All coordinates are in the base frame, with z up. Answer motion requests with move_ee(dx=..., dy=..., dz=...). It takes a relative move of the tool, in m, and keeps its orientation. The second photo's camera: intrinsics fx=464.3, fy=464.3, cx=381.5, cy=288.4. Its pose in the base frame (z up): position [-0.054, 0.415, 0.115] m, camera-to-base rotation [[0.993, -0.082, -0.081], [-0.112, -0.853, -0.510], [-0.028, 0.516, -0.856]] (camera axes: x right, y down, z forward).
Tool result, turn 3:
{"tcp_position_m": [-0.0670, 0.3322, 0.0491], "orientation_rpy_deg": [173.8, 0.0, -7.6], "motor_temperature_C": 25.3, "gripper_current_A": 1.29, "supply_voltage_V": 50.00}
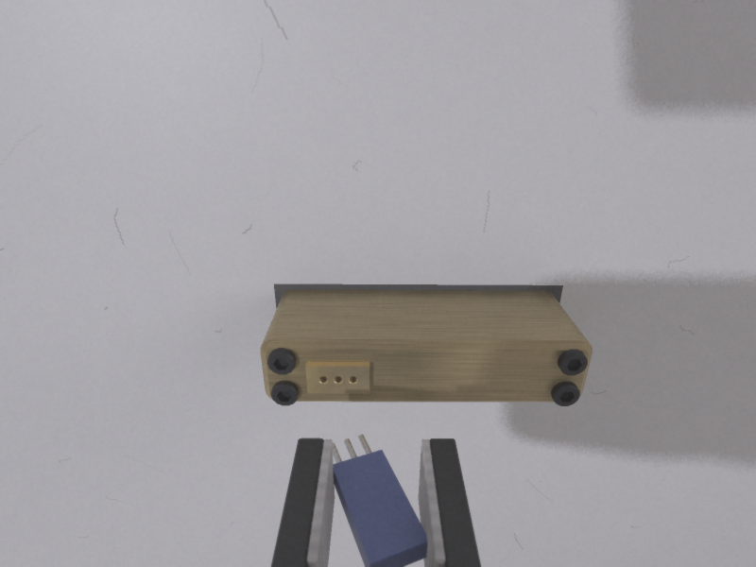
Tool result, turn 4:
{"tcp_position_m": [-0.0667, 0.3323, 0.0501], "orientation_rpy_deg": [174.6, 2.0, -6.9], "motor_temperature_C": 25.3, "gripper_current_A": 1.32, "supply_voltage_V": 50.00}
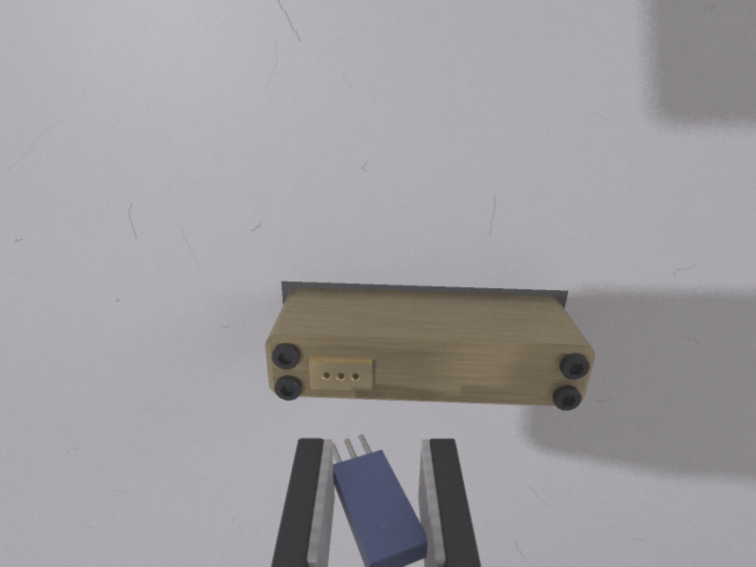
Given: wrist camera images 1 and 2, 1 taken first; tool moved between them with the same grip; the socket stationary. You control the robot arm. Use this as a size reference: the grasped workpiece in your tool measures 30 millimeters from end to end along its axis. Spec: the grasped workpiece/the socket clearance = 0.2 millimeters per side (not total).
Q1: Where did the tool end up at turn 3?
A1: [-0.0670, 0.3322, 0.0491]
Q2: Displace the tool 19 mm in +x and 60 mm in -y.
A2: move_ee(dx=0.0190, dy=-0.0600, dz=0.0000)
